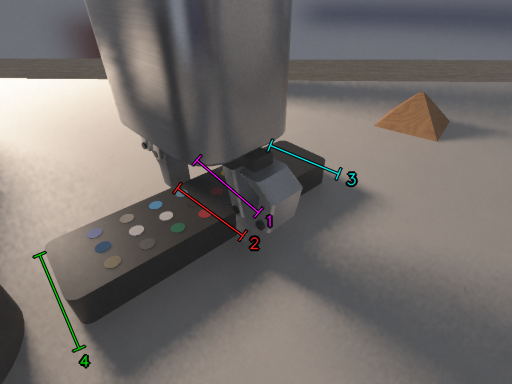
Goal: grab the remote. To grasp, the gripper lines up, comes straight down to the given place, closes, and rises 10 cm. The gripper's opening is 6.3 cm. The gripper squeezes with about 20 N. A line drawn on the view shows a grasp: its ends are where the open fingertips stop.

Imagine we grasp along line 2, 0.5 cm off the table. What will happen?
It's held firmly, and lifts cleanly.

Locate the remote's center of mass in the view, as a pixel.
(212, 206)
